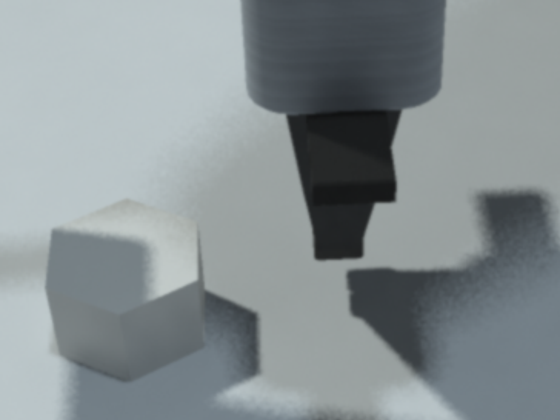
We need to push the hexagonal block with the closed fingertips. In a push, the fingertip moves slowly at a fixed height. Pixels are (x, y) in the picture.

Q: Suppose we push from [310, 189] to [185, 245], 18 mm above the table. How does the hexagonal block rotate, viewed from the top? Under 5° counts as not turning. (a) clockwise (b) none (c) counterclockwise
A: b
